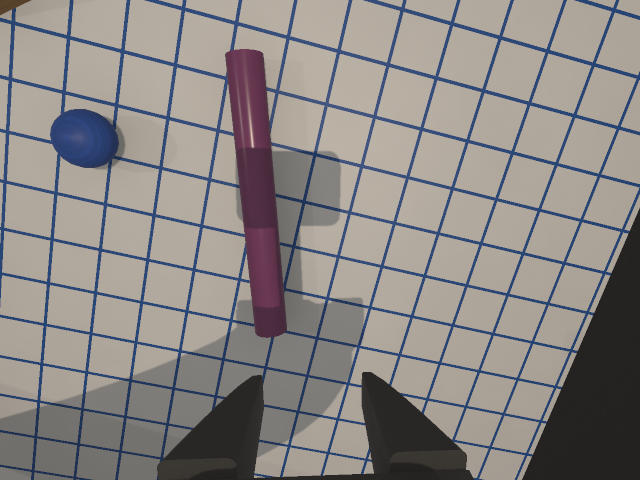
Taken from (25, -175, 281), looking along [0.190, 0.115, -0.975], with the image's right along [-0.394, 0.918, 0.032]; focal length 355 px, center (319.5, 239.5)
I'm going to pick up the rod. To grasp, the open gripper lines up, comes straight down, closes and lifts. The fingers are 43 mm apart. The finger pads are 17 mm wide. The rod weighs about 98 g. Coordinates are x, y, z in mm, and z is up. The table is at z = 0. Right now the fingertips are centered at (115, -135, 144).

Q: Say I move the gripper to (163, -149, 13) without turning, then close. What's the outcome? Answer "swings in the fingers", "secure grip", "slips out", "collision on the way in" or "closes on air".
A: secure grip

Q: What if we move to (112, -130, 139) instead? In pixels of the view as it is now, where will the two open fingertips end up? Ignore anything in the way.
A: (277, 382) and (372, 379)

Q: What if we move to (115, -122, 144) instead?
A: (291, 401) and (388, 398)

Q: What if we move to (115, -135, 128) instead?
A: (267, 371) and (356, 368)

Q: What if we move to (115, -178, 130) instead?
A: (177, 341) and (271, 339)

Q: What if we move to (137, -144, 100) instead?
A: (243, 368) and (319, 366)

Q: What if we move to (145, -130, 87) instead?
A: (264, 375) and (335, 373)

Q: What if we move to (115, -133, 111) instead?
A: (274, 353) and (356, 351)
